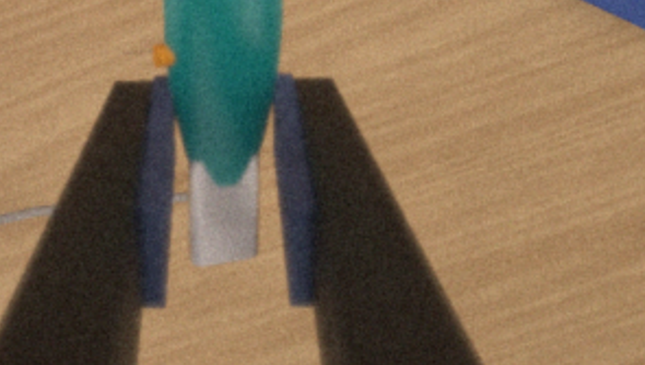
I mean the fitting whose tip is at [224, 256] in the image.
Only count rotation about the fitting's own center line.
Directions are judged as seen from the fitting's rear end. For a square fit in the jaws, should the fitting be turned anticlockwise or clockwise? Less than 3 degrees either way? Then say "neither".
clockwise
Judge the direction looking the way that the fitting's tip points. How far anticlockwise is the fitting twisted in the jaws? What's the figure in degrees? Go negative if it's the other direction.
18
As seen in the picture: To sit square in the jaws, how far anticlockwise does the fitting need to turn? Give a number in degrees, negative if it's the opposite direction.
-18
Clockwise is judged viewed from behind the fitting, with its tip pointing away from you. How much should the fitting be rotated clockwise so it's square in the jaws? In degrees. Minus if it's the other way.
18
